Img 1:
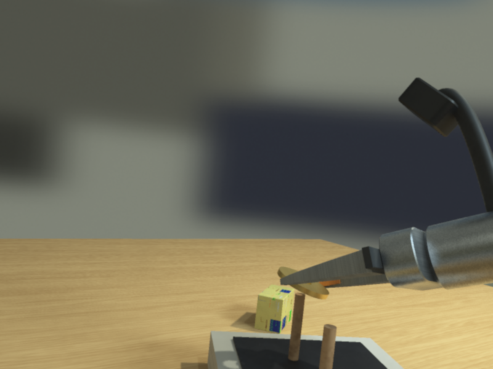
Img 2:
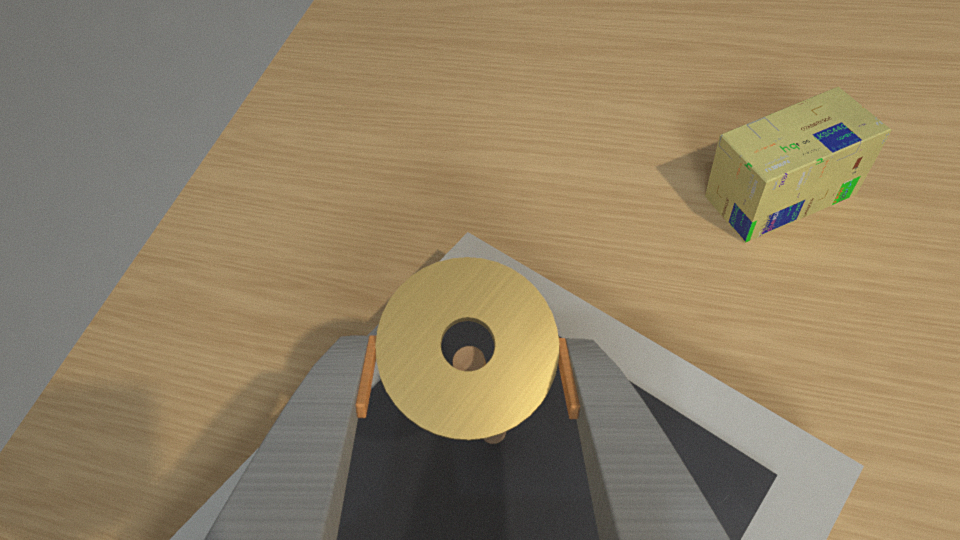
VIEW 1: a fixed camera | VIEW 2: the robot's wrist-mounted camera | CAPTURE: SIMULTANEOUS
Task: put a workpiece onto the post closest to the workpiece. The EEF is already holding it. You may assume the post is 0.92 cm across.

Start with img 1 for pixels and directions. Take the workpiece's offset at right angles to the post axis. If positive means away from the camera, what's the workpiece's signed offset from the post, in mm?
+0.9 mm

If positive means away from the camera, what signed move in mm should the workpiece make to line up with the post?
-0.9 mm

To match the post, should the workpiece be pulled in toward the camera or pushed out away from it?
Pulled in

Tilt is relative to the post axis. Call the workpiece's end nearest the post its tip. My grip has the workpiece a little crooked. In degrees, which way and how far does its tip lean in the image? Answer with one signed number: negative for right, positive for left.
19°

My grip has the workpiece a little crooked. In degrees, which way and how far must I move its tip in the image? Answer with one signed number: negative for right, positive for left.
-19°

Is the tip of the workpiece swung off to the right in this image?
No.
